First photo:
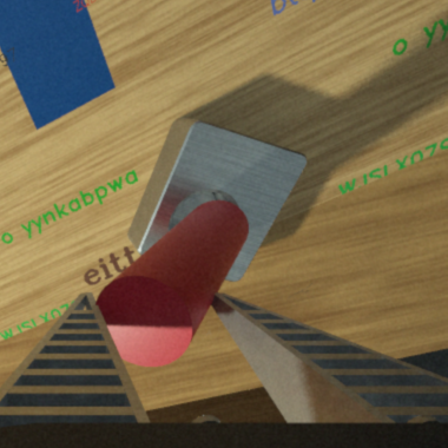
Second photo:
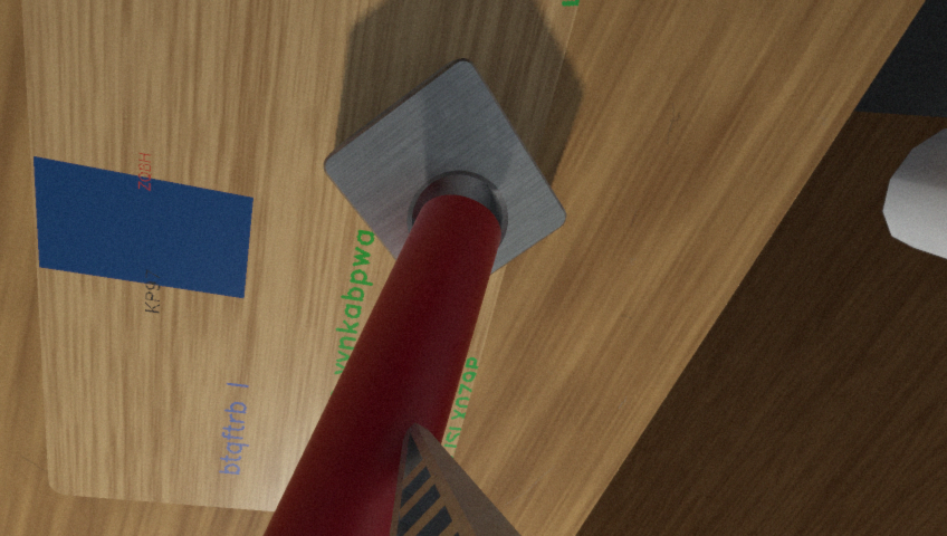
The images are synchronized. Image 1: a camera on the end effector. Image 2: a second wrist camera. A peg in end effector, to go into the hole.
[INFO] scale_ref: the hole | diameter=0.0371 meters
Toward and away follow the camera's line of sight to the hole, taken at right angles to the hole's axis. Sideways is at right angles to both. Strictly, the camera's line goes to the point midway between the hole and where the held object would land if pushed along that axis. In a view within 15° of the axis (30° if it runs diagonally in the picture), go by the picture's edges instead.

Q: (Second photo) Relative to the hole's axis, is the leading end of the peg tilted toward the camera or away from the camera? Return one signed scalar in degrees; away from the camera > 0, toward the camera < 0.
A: -17
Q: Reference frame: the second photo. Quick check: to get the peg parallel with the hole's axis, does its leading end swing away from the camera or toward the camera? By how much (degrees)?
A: 17 degrees away
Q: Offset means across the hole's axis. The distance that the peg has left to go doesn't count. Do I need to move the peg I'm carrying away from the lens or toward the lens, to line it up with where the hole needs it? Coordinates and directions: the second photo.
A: I need to move it away from the lens.
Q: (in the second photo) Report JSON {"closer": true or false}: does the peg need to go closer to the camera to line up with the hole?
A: {"closer": false}
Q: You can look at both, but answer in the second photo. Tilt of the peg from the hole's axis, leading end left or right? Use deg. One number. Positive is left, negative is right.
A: -28
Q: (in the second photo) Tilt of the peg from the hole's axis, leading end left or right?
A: Right
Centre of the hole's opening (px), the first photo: [204, 225]
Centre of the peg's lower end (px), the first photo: [215, 230]
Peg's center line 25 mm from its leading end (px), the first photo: [205, 242]
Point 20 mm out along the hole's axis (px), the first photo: [218, 235]
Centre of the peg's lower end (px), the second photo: [459, 229]
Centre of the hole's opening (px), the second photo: [458, 221]
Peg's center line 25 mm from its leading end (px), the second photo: [440, 277]
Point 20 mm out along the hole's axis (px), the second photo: [464, 236]
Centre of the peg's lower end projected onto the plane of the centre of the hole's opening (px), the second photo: [454, 218]
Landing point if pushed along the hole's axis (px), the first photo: [204, 222]
